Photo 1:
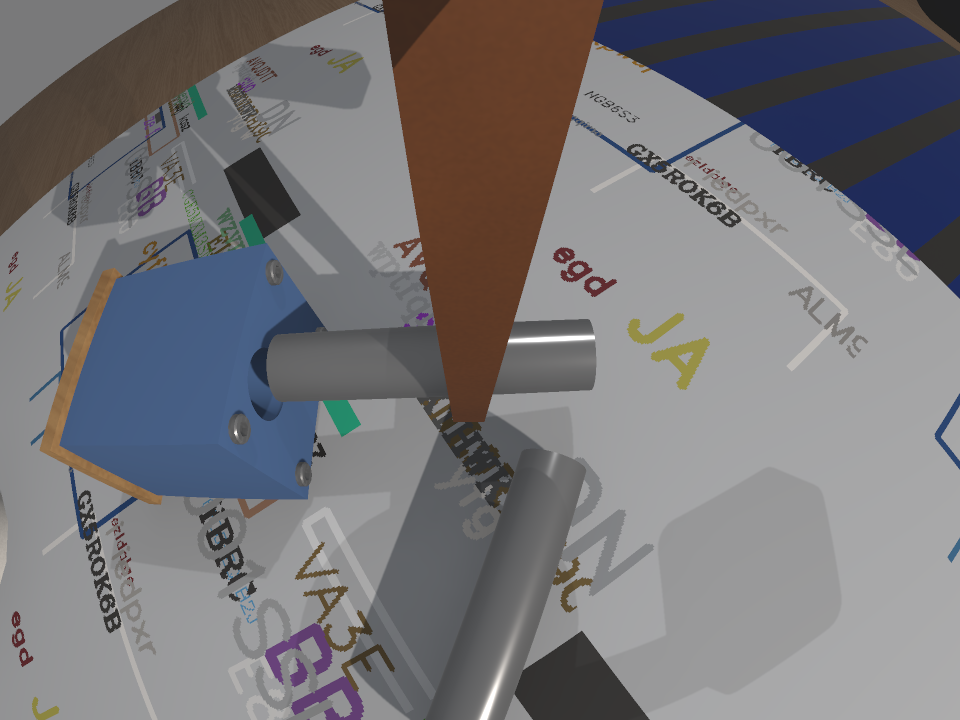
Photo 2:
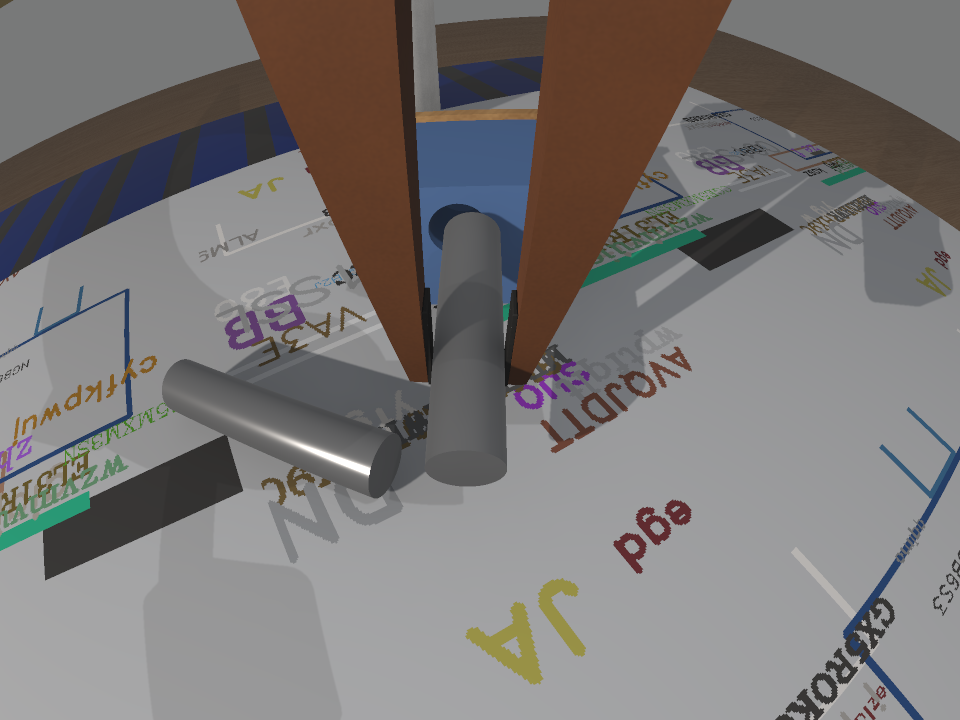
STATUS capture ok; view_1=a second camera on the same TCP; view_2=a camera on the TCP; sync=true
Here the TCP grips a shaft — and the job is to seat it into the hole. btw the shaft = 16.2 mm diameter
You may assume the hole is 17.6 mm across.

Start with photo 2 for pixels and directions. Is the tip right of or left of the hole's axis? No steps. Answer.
Right
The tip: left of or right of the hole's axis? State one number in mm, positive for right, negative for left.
4
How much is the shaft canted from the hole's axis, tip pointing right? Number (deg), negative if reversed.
-1.0
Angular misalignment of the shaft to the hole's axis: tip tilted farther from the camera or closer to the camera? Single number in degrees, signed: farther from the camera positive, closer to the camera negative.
-5.8
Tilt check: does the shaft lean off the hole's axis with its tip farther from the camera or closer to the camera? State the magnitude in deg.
5.8 degrees closer
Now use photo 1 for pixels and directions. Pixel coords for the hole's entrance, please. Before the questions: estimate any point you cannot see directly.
(267, 384)
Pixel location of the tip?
(280, 368)
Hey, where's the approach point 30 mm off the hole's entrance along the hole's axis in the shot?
(383, 374)
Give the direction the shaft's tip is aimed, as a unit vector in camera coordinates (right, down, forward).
[-1.00, 0.04, 0.03]
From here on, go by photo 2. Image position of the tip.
(472, 235)
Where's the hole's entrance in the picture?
(458, 230)
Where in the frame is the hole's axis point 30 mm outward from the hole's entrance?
(452, 293)
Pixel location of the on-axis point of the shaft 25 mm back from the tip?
(470, 296)
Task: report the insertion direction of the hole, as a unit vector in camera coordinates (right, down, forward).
[0.02, -0.72, 0.69]
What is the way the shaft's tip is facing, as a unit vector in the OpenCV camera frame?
[0.01, -0.79, 0.61]
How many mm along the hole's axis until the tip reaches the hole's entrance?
3 mm
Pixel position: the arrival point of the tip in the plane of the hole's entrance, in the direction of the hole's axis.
(472, 229)
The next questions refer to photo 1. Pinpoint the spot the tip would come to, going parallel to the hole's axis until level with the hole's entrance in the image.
(269, 369)
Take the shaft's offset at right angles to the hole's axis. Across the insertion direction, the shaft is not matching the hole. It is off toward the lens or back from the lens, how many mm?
Back from the lens, 2 mm.
